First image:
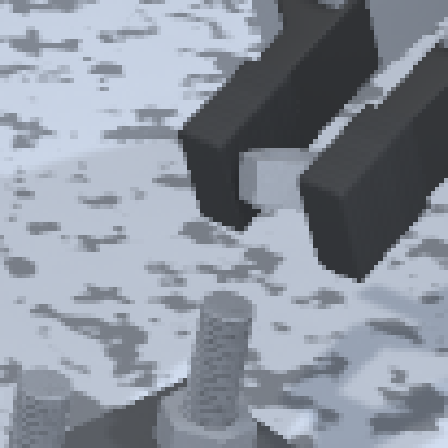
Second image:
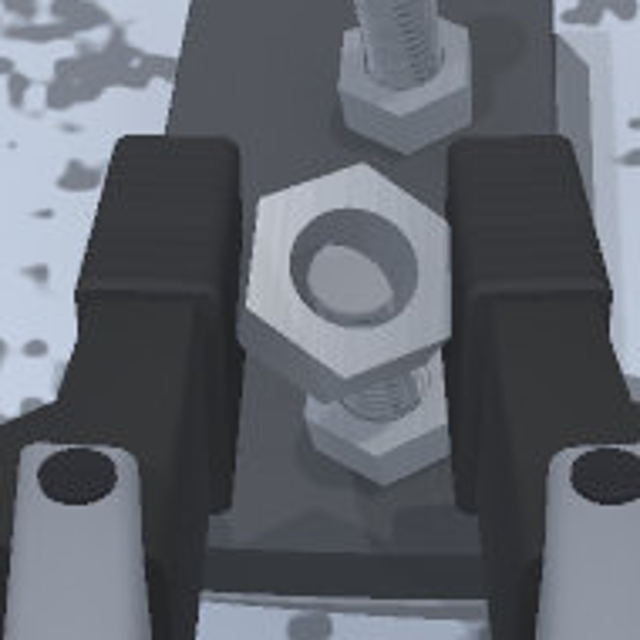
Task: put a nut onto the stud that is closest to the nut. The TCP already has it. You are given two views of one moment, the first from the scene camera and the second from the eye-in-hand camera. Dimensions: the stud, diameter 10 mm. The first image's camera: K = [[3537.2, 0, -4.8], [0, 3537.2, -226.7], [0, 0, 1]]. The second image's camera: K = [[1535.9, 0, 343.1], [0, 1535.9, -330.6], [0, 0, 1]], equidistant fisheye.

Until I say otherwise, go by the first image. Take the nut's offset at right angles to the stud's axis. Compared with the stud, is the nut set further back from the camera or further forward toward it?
Further back
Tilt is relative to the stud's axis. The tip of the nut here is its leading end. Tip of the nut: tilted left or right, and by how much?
Right by 9°
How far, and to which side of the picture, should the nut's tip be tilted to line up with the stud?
9° to the left
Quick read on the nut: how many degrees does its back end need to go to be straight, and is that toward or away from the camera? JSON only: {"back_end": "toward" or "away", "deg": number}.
{"back_end": "toward", "deg": 20}
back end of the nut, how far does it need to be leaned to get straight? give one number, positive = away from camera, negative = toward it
-20°
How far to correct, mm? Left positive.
7 mm
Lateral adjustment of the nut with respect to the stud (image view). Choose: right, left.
Left
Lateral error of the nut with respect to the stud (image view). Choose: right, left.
Right
